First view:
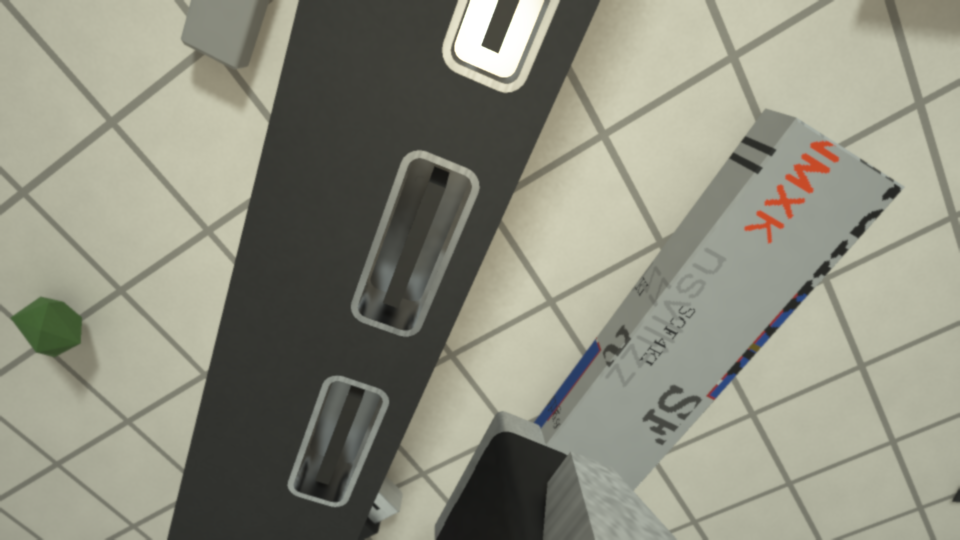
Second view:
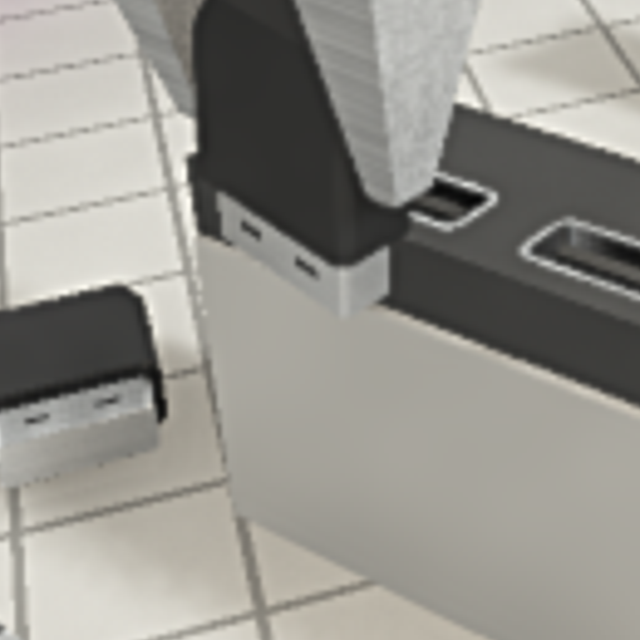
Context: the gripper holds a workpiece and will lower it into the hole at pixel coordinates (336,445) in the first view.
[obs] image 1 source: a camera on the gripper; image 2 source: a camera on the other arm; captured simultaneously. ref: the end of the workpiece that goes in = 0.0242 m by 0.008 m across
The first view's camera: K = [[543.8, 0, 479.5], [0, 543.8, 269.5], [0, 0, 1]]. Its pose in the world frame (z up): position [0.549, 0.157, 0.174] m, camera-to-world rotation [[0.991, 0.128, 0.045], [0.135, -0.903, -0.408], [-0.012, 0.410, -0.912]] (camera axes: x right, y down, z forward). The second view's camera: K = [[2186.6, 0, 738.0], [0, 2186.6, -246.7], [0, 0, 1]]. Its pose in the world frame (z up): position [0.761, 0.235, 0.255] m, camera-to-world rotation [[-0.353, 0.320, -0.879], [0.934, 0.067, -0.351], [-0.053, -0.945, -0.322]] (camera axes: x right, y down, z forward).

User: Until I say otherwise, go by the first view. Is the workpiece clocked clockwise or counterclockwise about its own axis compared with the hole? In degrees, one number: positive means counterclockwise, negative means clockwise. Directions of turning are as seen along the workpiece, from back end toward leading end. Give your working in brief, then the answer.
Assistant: Across its leading end, its midline runs from (464, 470) to (508, 487)
Matched to the hole, that would run from (463, 471) to (509, 485)
So it's rolled about 4° clockwise
Final answer: -4
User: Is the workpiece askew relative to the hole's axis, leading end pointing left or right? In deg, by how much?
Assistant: Left, 3°
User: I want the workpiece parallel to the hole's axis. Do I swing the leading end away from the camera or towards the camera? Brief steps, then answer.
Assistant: If it were straight, the workpiece would be seen about 45° from end-on
It's seen about 37° from end-on
Its back end leans 45 - 37 = 8° towards the camera, so its leading end points away from the camera
Final answer: Towards
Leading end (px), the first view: (486, 478)
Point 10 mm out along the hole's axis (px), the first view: (319, 493)
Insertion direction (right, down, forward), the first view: [0.01, -0.41, 0.91]
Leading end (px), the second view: (303, 263)
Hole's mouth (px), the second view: (405, 188)
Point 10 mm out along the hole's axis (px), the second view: (397, 122)
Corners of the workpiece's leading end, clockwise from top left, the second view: (216, 234), (266, 207), (393, 292), (344, 322)
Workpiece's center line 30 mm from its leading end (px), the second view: (300, 62)
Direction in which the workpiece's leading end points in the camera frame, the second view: [-0.07, 0.90, 0.42]
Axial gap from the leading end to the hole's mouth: 3.1 mm
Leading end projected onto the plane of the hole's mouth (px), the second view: (306, 284)
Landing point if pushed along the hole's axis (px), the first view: (486, 464)
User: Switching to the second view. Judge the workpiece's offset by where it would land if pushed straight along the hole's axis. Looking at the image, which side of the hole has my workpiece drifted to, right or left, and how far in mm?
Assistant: Left, 14.1 mm
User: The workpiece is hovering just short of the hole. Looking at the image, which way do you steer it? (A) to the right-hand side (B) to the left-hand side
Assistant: A
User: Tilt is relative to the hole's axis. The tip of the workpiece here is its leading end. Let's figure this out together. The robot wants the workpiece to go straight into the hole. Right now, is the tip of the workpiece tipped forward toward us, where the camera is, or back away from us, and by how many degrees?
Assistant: Back away from us, 8 degrees.
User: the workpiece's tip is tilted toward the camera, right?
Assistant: no
